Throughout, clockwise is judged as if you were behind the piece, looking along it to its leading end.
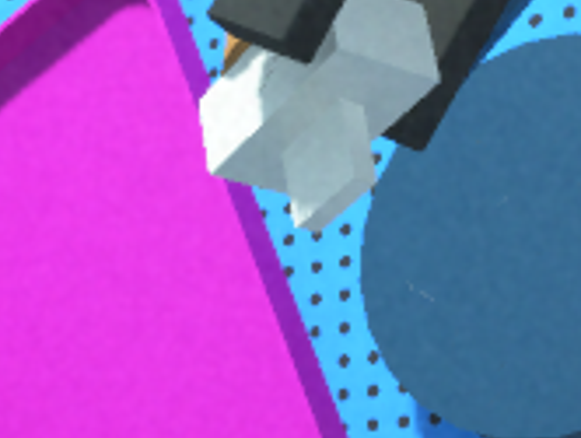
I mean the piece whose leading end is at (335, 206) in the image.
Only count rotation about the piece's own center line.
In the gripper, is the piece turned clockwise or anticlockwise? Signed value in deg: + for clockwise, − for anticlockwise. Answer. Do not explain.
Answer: 18.9
